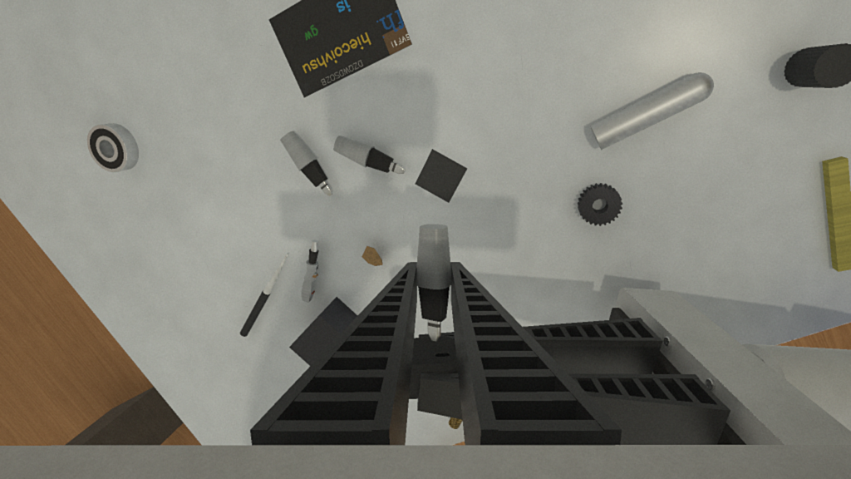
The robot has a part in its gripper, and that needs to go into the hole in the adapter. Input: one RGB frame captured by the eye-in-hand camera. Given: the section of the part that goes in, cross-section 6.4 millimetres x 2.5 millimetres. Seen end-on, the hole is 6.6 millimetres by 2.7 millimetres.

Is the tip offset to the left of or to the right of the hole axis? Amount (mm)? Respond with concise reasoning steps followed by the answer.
Tip at (434, 340), hole at (442, 354)
Gap along the axis ≈ 7.0 mm
Pushed straight in, it lands at (435, 353)
Its miss has a component of 6.9 px left
Scale that way ≈ 2.21 px/mm
Offset = 6.9 / 2.21 = 3.1 mm
So: left, 3.1 mm
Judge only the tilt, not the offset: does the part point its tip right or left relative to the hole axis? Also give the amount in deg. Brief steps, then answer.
Tip at (434, 340)
50 mm back along its center line: (433, 230)
If it were straight, that would be at (426, 235)
The difference has a component of 7.8 px right
At about 2.41 px/mm, that's 7.8 / 2.41 = 3.2 mm
Its rear end leans asin(3.2 / 50) = 4° that way, so its tip points left
So: left, 4°
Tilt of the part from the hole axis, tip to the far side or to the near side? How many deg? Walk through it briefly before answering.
Tip at (434, 340)
50 mm back along its center line: (433, 230)
If it were straight, that would be at (426, 235)
The difference has a component of 4.6 px to the far side
At about 0.78 px/mm, that's 4.6 / 0.78 = 5.9 mm
Its rear end leans asin(5.9 / 50) = 7° that way, so its tip points to the near side
So: near side, 7°
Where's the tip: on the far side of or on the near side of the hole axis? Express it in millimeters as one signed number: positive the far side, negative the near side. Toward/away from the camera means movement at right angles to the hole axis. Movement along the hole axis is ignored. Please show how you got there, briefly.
Tip at (434, 340), hole at (442, 354)
Gap along the axis ≈ 7.0 mm
Pushed straight in, it lands at (435, 353)
Its miss has a component of 1.3 px to the far side
Scale that way ≈ 1.29 px/mm
Offset = 1.3 / 1.29 = 1.0 mm
So: +1.0
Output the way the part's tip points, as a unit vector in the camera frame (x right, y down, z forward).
[0.01, 0.97, 0.23]
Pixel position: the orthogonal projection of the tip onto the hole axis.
(441, 341)
